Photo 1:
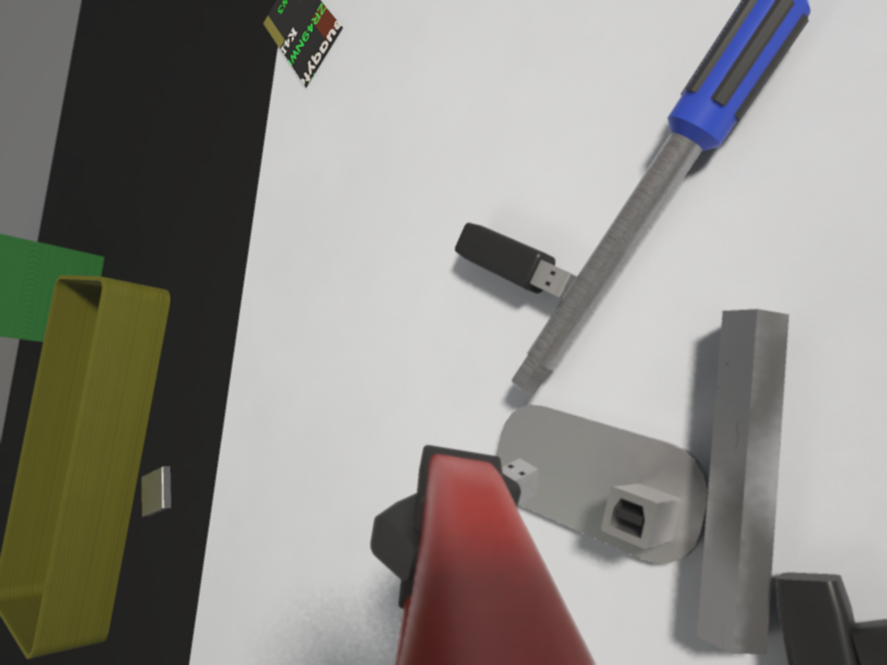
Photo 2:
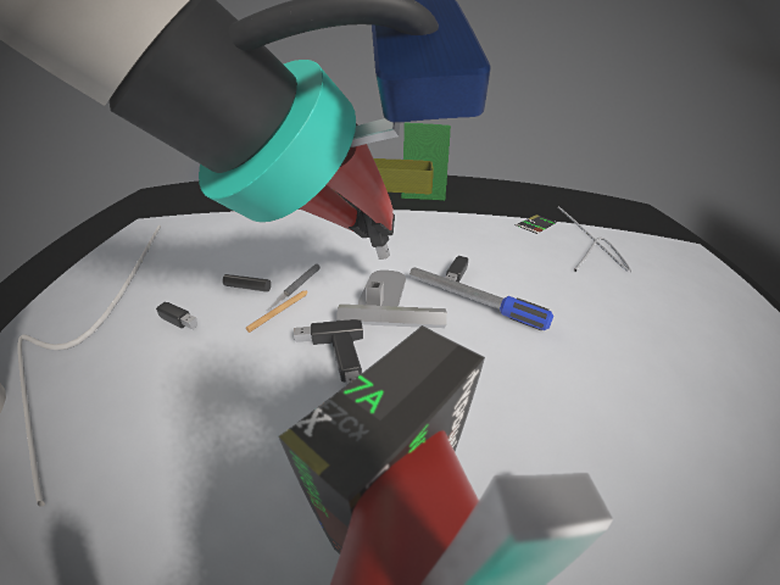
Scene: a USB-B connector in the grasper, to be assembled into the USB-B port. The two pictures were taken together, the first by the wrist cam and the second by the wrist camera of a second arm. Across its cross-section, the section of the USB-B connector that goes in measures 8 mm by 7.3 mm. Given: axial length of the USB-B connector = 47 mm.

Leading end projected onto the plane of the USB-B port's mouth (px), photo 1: (550, 474)
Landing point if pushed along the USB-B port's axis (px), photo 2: (384, 270)
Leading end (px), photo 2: (384, 257)
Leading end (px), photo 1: (526, 475)
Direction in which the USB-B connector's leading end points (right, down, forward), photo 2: [0.25, 0.83, 0.50]
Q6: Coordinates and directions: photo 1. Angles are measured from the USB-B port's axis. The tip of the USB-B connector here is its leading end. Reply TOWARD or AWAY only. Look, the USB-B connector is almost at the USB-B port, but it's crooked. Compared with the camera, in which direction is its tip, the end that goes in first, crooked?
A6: TOWARD
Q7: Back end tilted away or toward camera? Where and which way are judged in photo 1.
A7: away
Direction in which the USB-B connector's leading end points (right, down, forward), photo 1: [0.67, -0.13, 0.73]
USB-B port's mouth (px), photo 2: (374, 284)
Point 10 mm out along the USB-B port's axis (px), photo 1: (610, 520)
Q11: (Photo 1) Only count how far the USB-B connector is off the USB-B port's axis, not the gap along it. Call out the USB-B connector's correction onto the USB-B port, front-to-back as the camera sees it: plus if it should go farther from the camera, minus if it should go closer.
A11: -19.5 mm
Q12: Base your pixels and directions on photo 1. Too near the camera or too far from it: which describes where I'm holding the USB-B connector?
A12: Too far from it.
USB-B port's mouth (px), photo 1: (628, 517)
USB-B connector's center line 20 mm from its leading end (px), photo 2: (378, 234)
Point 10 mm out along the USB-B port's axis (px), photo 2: (374, 273)
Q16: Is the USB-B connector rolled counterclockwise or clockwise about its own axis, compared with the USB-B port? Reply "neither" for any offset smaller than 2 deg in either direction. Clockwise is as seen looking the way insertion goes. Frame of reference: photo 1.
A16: Clockwise
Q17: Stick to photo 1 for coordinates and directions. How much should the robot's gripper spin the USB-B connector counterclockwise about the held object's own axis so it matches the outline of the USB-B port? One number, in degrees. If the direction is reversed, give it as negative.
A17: +11
